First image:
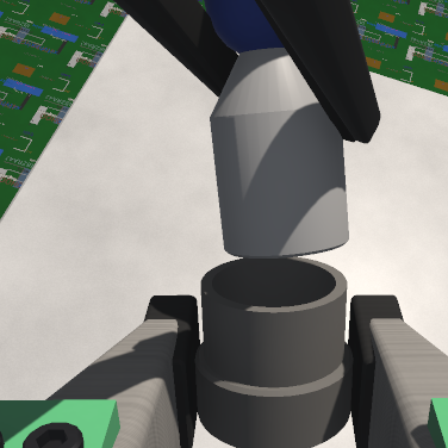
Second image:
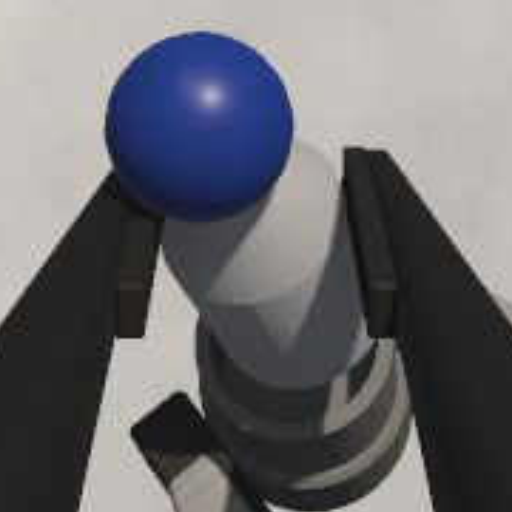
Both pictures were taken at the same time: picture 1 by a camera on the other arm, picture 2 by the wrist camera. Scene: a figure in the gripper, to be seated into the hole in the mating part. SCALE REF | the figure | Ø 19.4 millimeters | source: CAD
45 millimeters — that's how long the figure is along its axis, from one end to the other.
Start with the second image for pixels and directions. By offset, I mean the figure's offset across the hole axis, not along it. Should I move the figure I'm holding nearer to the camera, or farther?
I should move it nearer.
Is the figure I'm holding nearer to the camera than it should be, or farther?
It's farther than it should be.
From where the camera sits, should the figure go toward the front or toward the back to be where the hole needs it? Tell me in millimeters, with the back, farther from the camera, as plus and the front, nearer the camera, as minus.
-0.7 mm
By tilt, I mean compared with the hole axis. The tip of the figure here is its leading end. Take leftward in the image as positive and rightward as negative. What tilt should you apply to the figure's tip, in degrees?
8°
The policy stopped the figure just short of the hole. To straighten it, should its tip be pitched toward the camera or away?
Its tip should be pitched away from the camera.
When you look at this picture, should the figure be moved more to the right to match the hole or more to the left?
left
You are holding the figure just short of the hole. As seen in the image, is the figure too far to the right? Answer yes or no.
Yes
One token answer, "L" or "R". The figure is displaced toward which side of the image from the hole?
R
